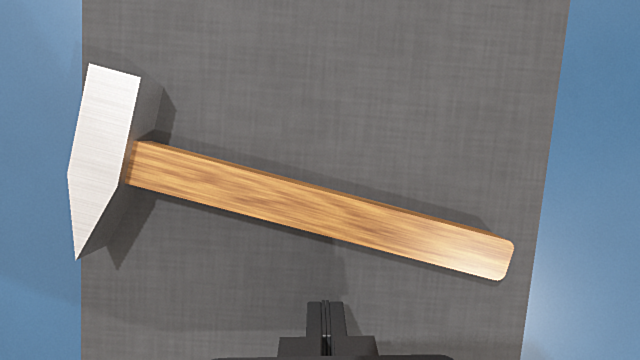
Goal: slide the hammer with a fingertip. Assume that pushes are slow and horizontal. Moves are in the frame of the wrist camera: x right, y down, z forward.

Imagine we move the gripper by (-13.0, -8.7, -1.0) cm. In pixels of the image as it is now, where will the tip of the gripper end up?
(64, 147)

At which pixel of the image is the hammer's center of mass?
(140, 156)

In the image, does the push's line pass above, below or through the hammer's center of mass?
Below it

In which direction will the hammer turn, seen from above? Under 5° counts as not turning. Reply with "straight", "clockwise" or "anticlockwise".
clockwise

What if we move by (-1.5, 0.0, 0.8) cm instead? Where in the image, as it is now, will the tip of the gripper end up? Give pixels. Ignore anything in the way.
(298, 308)
